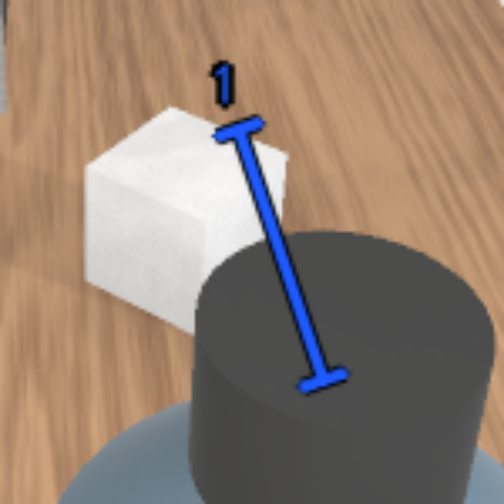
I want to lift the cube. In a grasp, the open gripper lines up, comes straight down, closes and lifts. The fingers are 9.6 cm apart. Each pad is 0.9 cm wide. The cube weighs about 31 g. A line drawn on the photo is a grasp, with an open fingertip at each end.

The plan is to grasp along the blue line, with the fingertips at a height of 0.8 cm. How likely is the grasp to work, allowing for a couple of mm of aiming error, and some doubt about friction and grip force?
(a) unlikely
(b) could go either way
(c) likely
a
